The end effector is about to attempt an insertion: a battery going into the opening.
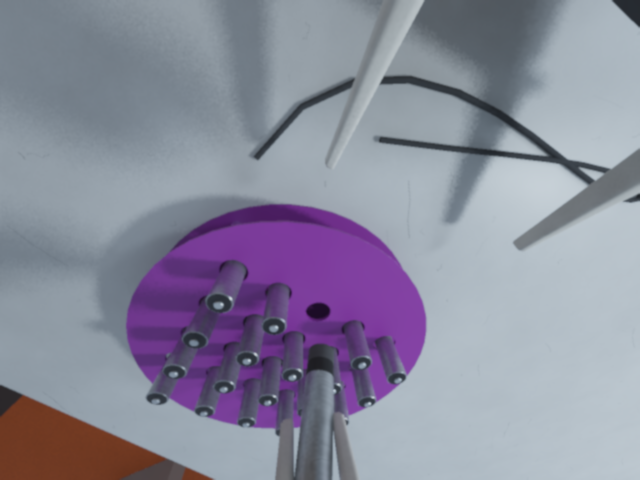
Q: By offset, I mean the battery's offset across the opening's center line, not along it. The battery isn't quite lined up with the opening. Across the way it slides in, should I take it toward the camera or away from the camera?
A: away

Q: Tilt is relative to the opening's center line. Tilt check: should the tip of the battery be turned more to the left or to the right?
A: left
